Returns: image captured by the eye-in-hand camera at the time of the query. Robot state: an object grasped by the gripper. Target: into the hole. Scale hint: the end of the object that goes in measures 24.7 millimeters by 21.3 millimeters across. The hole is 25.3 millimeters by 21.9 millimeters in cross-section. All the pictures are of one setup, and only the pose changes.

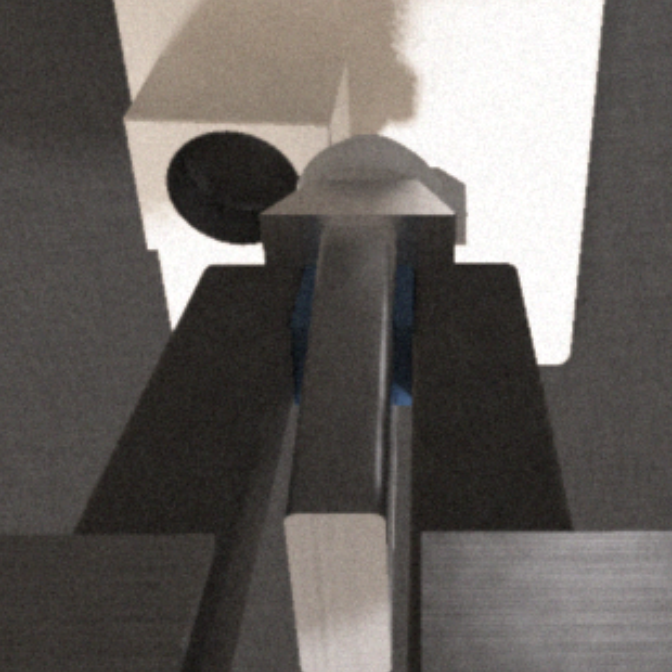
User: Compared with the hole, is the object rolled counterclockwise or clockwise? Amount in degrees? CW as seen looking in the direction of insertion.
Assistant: 0.0 degrees

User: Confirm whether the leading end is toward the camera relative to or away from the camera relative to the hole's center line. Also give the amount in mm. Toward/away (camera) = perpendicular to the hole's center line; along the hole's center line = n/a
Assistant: toward, 12.9 mm

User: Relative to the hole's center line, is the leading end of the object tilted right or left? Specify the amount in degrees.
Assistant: left, 3.3 degrees

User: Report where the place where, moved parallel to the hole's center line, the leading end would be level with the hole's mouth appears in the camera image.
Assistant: [374, 158]

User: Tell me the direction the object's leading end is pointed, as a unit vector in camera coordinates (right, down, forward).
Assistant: [-0.01, -0.57, 0.82]

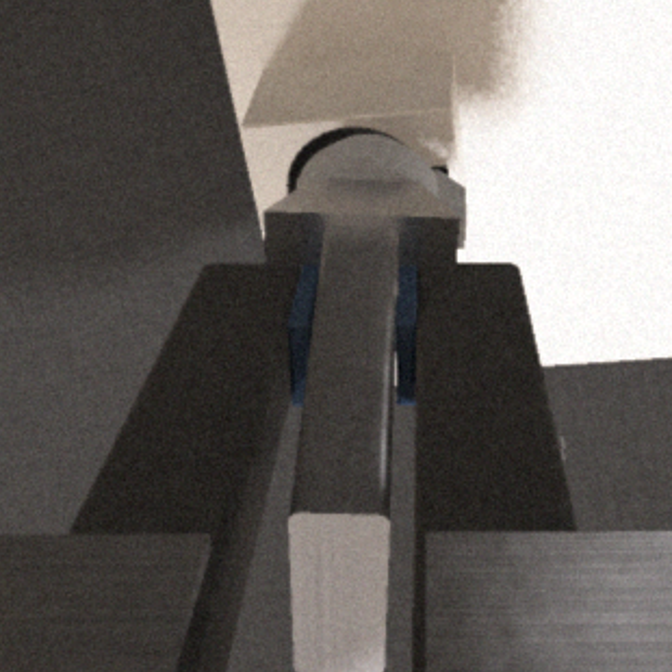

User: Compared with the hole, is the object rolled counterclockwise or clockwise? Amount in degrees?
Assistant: clockwise, 9.0 degrees

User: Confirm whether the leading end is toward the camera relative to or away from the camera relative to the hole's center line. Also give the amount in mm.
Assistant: toward, 4.3 mm

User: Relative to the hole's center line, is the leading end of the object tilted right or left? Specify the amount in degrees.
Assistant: left, 2.6 degrees

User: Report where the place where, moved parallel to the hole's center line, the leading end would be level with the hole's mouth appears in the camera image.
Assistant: [371, 167]

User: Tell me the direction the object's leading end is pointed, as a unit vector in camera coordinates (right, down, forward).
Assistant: [-0.01, -0.57, 0.82]

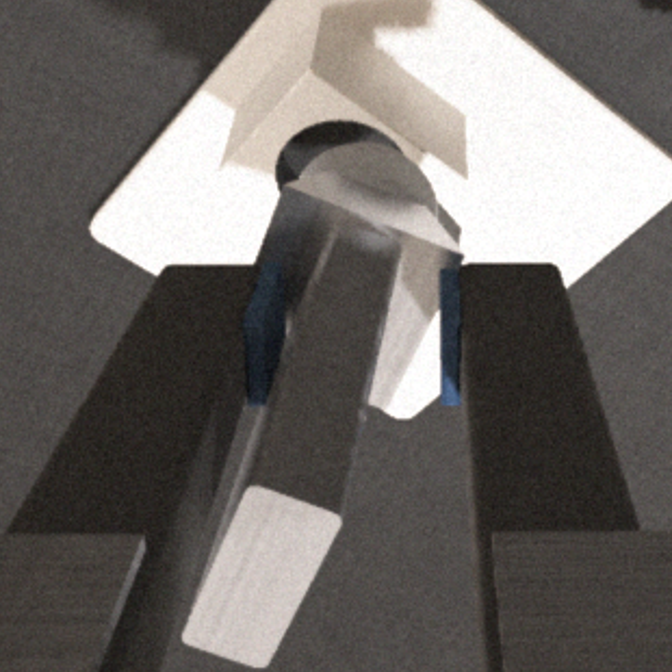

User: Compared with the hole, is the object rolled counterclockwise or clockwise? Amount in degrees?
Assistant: counterclockwise, 18.9 degrees

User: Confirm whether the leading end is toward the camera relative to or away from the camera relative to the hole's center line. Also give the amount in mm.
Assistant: toward, 5.8 mm

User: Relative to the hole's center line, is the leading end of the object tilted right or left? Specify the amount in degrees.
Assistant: right, 6.0 degrees

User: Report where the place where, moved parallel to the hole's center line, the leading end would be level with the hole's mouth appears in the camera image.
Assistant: [375, 151]

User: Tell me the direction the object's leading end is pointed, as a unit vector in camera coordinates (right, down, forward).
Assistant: [0.10, -0.52, 0.85]

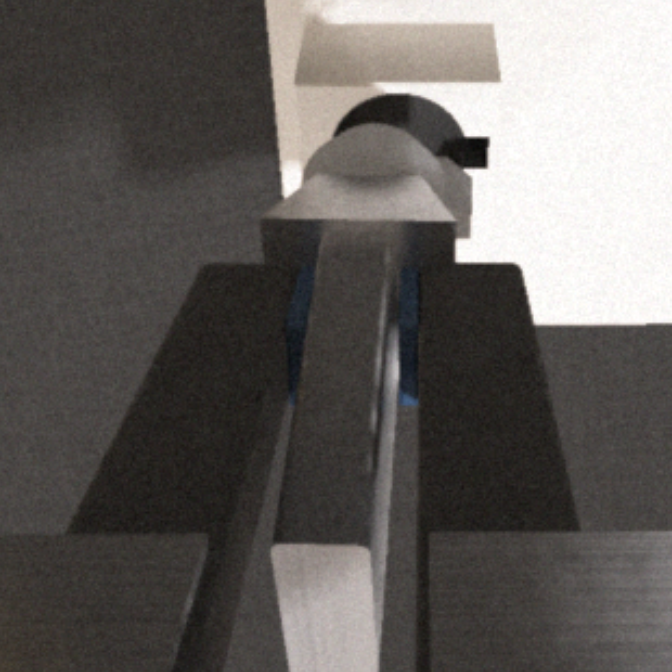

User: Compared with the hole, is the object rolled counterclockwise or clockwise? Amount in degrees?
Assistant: 0.0 degrees

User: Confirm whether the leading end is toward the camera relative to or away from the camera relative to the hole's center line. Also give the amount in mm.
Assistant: toward, 4.2 mm

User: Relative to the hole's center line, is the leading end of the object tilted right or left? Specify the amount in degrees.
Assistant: right, 1.9 degrees

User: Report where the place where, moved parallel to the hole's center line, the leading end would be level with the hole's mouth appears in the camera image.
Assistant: [379, 129]

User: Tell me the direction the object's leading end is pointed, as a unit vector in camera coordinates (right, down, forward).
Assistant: [0.03, -0.63, 0.78]

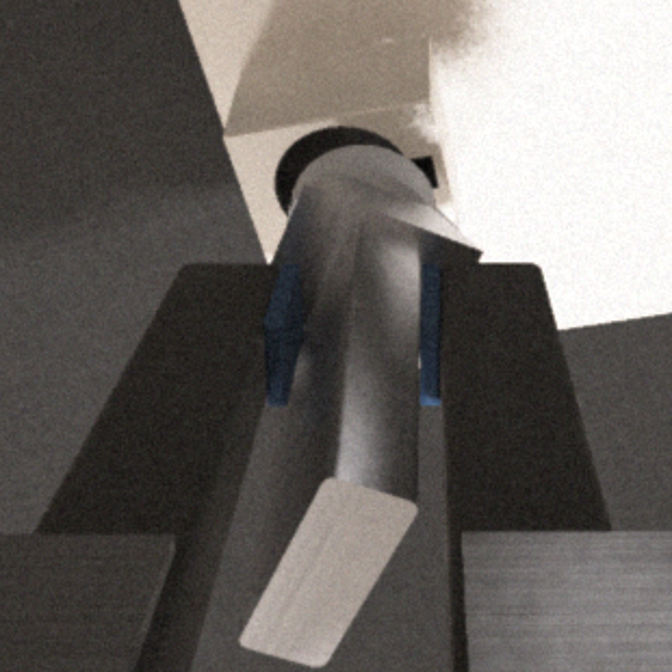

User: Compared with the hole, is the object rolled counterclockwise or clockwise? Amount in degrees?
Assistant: clockwise, 34.9 degrees

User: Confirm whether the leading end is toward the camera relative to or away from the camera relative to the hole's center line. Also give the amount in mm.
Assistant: toward, 2.5 mm

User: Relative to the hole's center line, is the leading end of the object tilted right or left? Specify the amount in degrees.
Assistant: right, 0.9 degrees

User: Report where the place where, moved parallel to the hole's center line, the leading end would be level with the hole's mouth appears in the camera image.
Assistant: [367, 175]

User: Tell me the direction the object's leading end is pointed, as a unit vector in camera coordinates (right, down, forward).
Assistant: [0.00, -0.51, 0.86]

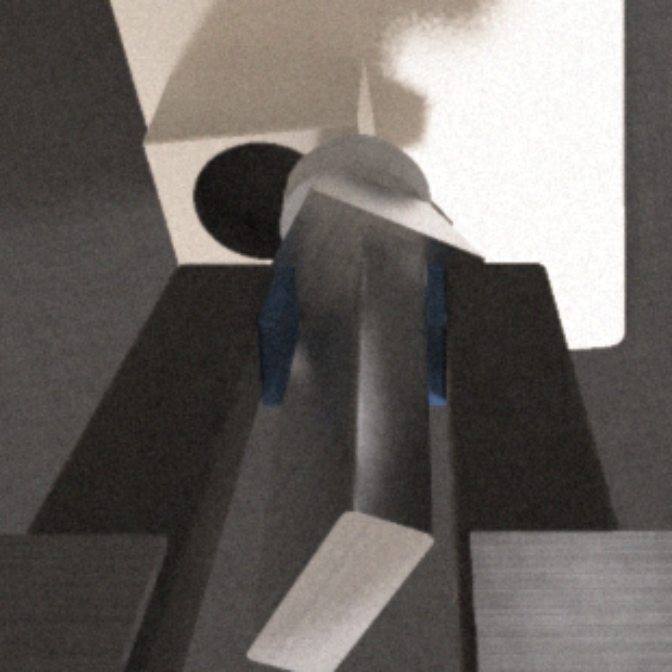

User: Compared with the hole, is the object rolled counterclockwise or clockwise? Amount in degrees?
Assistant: clockwise, 33.0 degrees

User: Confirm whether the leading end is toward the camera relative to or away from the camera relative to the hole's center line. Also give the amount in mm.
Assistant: toward, 7.3 mm

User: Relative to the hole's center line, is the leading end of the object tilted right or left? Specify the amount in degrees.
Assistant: left, 0.9 degrees

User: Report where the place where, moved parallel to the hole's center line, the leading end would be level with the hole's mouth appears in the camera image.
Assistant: [359, 177]

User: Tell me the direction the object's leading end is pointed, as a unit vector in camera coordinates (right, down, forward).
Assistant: [-0.02, -0.57, 0.82]

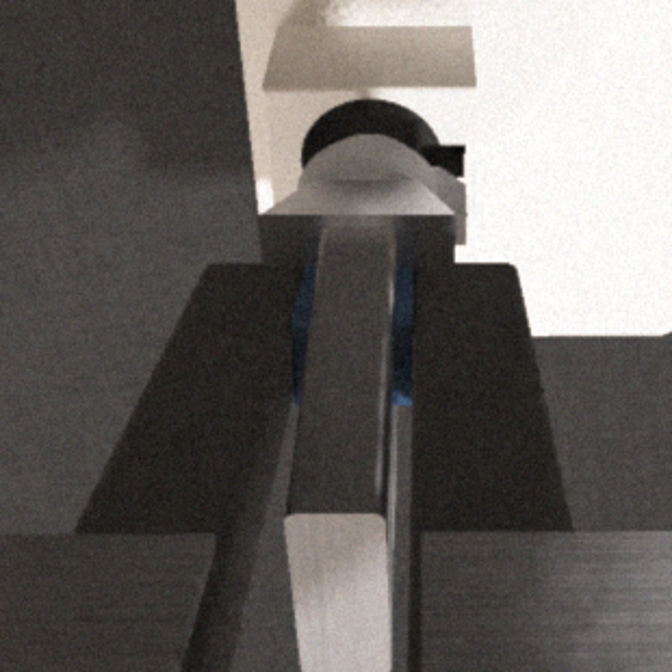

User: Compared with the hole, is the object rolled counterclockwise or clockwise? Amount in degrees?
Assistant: 0.0 degrees

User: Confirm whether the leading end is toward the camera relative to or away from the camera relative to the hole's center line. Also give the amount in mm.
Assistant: 0.0 mm

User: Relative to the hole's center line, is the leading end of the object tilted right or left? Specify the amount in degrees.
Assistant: 0.0 degrees

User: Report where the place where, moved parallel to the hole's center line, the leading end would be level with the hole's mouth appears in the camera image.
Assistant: [371, 161]

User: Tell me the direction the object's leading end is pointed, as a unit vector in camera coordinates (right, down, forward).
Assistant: [-0.01, -0.57, 0.82]

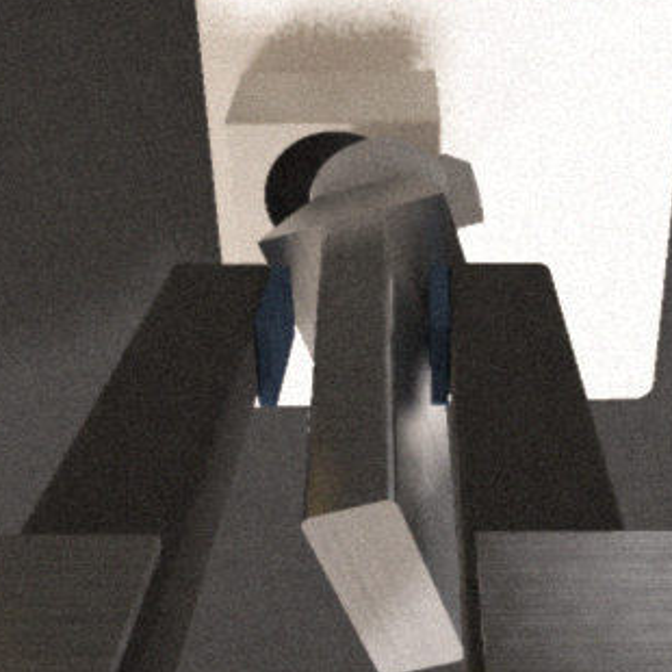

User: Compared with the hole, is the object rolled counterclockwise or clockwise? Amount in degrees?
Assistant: counterclockwise, 16.2 degrees

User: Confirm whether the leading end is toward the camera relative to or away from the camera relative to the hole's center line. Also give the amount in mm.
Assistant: toward, 3.5 mm

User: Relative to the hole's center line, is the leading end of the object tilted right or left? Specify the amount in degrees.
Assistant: left, 1.1 degrees

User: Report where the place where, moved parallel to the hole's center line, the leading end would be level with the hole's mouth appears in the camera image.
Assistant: [382, 179]

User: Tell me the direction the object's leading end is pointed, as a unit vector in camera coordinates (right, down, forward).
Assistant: [-0.04, -0.55, 0.83]
